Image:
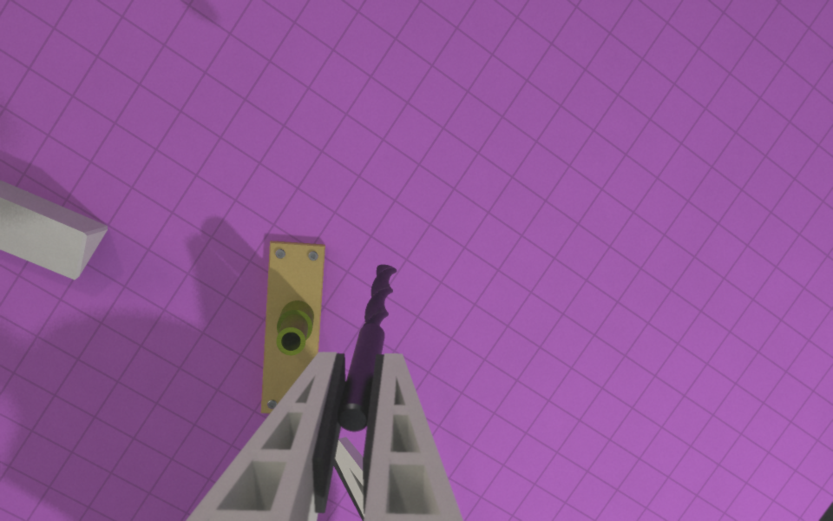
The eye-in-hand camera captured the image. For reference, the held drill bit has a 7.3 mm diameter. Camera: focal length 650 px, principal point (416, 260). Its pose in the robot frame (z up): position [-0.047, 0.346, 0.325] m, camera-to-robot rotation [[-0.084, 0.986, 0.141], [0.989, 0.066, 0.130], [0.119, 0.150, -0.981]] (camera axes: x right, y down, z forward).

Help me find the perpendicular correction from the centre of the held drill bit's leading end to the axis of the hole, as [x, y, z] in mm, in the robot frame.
[41.4, -34.6, 0.0]

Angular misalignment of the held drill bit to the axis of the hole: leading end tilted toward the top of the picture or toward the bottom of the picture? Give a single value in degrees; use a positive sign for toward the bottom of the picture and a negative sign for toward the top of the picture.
-11

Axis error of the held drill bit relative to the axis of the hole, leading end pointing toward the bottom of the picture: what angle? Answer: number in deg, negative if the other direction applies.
-11

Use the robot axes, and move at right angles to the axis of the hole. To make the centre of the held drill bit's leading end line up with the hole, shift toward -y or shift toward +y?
-y

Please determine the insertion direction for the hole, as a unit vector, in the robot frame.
[0.00, 0.00, -1.00]

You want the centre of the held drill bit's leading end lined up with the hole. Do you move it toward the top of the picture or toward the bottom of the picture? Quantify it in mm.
38.4 mm down

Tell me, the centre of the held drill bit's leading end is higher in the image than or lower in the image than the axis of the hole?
higher

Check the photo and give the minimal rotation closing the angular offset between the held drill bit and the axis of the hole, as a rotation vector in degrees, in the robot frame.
[-8, -12, 0]

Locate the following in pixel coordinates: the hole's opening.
(291, 341)

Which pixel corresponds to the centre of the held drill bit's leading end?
(386, 269)

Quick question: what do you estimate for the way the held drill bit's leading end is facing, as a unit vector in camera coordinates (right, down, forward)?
[0.04, -0.34, 0.94]

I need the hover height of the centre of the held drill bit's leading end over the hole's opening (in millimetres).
46.8

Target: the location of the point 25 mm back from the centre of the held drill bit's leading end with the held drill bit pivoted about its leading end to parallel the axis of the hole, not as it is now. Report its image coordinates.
(392, 282)

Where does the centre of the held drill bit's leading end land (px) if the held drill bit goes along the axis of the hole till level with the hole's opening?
(378, 251)
